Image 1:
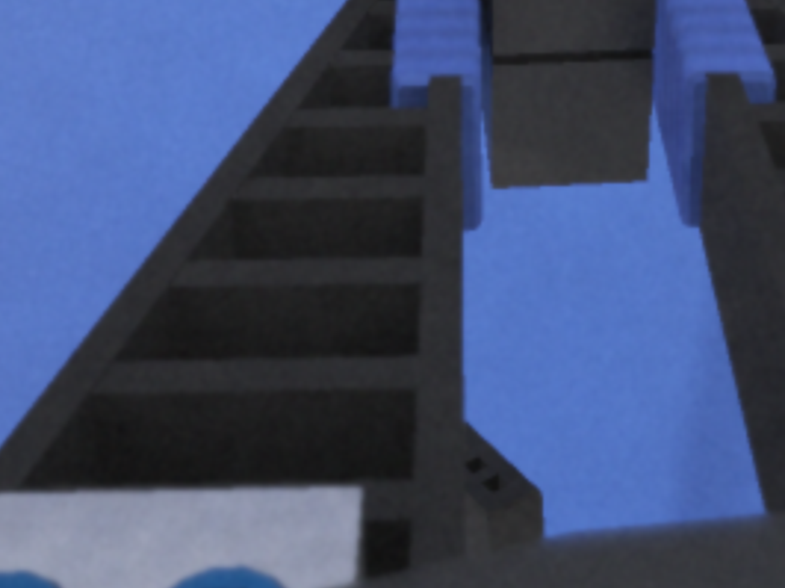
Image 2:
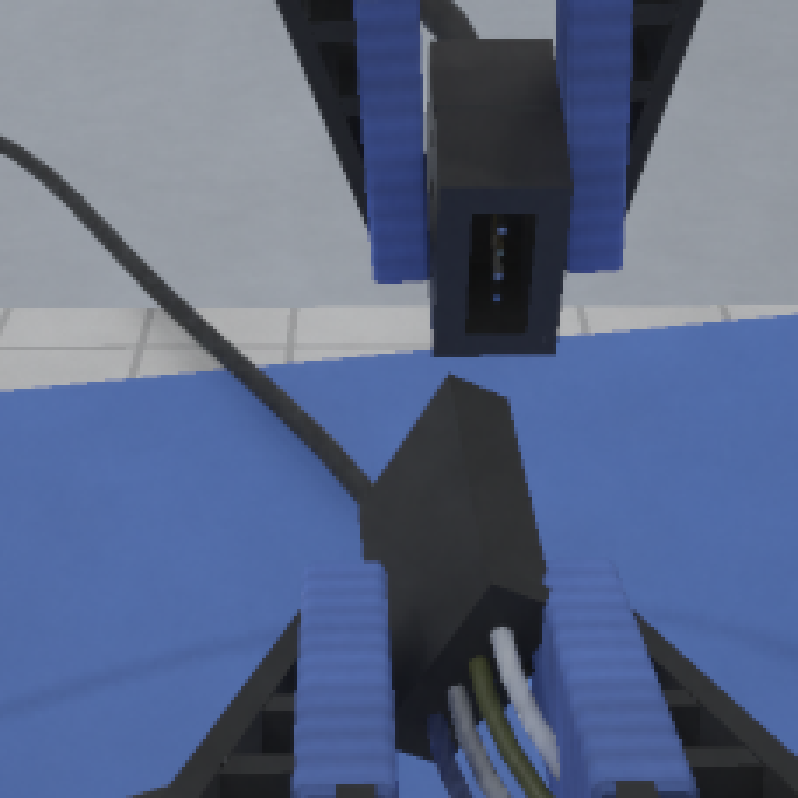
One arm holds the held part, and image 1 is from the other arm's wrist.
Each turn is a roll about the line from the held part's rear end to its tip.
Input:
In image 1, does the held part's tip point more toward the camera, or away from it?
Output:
Toward
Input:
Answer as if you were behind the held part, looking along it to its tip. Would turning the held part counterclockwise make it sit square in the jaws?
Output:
Yes
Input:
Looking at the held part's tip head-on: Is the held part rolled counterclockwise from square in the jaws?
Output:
Yes
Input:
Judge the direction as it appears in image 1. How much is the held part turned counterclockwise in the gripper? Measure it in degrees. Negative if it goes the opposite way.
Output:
29
